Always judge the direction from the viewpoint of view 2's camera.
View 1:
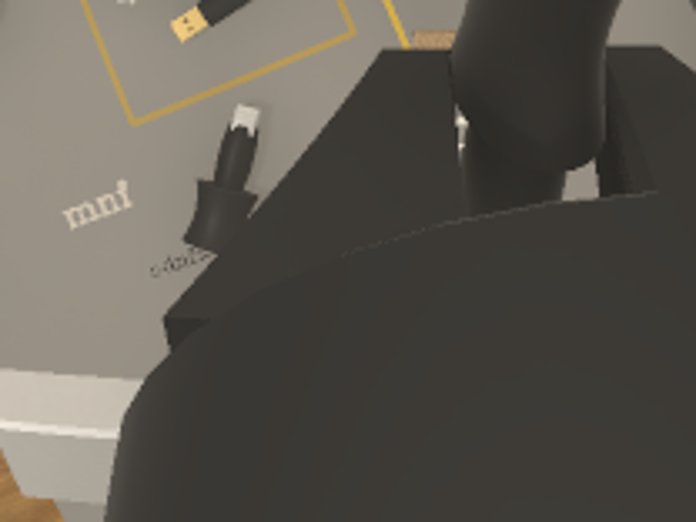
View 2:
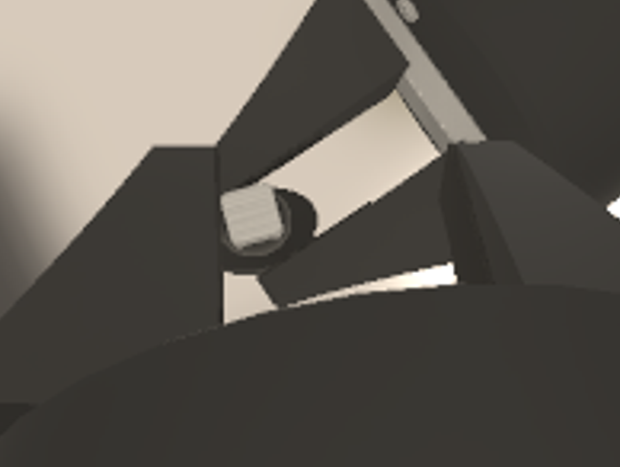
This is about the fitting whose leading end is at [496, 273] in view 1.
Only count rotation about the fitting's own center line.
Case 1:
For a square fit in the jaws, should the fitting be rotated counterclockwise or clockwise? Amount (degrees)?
18° counterclockwise
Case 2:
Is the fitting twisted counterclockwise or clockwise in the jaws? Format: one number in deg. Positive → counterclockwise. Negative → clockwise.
-18
